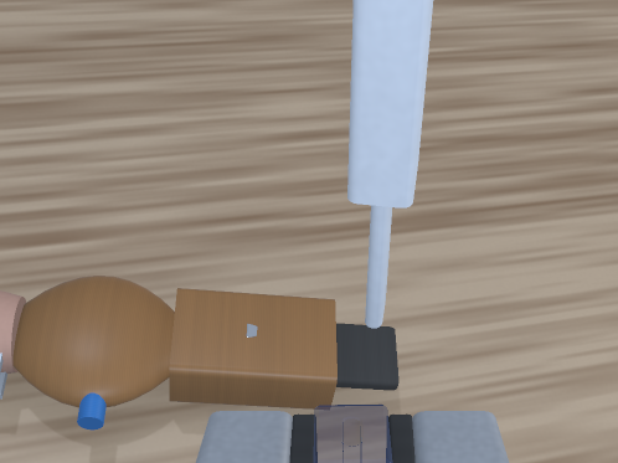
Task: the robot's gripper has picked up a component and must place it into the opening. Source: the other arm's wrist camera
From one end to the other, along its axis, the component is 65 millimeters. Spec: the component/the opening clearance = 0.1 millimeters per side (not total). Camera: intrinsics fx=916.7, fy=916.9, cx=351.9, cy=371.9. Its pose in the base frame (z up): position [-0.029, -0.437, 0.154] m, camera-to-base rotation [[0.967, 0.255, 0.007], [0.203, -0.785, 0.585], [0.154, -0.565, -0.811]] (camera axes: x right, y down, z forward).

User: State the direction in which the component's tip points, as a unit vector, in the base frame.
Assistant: [0.16, -0.14, -0.98]

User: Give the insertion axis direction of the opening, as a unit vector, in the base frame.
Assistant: [0.23, -0.38, -0.90]

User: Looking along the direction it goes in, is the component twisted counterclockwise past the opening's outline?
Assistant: No.

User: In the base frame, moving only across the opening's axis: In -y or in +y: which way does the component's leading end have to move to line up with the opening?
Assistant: -y

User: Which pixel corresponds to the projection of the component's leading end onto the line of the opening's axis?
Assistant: x=351, y=314

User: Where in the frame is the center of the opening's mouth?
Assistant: x=351, y=430

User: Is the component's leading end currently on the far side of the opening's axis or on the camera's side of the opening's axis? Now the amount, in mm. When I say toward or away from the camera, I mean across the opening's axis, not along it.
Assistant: far side, 0.3 mm

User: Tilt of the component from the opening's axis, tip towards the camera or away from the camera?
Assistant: away

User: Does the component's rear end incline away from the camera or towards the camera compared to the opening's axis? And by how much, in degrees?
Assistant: towards, 15 degrees

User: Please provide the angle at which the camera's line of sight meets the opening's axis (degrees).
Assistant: 56 degrees

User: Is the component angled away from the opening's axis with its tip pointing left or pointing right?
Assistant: left

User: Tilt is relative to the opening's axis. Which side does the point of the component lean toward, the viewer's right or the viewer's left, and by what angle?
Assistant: The viewer's left, 2°

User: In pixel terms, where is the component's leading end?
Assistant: x=375, y=312

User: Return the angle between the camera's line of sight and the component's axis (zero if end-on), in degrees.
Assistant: 48 degrees

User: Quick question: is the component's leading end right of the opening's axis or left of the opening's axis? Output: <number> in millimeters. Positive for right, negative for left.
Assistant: 1.8

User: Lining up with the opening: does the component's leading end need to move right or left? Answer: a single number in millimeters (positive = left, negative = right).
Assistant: 1.8

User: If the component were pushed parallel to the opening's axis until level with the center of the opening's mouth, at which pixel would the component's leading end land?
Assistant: x=374, y=428

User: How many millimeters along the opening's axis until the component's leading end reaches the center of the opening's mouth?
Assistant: 10.8 mm
